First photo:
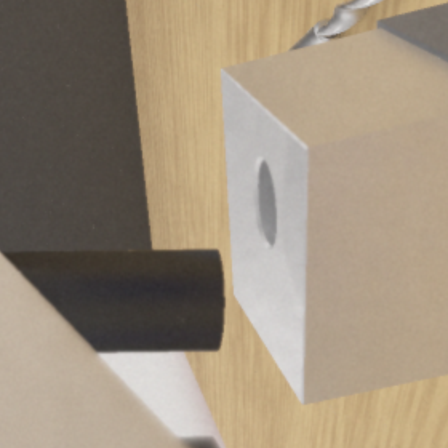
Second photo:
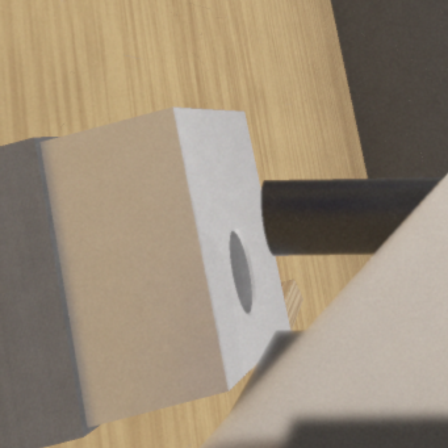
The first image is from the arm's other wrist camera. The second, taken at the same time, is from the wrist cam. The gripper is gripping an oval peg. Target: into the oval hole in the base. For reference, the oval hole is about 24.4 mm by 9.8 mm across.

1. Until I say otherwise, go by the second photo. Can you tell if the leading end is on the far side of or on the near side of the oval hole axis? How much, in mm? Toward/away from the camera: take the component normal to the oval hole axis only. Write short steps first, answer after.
The second photo: leading end at (269,218), oval hole at (242,271)
The first photo: leading end at (216,300), oval hole at (264,204)
Let g be the gap along the axis, d the offset away from the second photo's camera, and s the offset downward in the second photo
s ≈ -12.3 mm
In the second photo it looks 8.2 mm out along the axis: 0.88 g + 0.48 d + 0.02 s = 8.2
In the first photo it looks 18.2 mm across the axis (down is positive): -0.73 d - 0.69 s = 18.2
Solving: g = 16.9 mm, d = -13.3 mm
Answer: near side, 13.3 mm
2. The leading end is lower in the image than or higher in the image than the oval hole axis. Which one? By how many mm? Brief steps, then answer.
Leading end at (269,218), oval hole at (242,271)
Gap along the axis ≈ 16.9 mm
Pushed straight in, it lands at (210,234)
Its miss has a component of 44.3 px toward the top of the picture
Scale that way ≈ 3.6 px/mm
Offset = 44.3 / 3.6 = 12.3 mm
Answer: higher, 12.3 mm
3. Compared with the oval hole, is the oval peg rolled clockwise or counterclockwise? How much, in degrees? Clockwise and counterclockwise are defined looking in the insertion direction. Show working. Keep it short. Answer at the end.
Across its leading end, its midline runs from (263,182) to (275,253)
Matched to the oval hole, that would run from (271,176) to (268,261)
So it's rolled about 25° counterclockwise
Answer: counterclockwise, 25°
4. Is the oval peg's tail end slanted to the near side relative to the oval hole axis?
no
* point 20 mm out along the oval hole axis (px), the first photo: (179,224)
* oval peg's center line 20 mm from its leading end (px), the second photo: (342,217)
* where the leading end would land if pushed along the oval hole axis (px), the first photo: (291,283)
